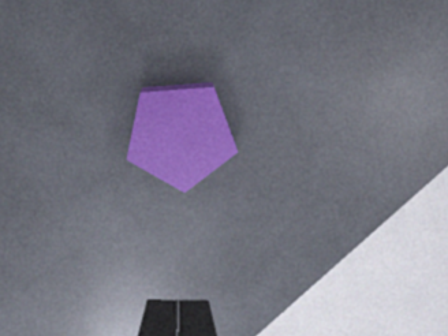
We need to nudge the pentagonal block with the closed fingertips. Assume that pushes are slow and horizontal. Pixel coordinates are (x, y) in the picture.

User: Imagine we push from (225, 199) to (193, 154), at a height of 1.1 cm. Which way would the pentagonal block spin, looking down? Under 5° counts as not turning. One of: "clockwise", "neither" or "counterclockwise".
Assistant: neither
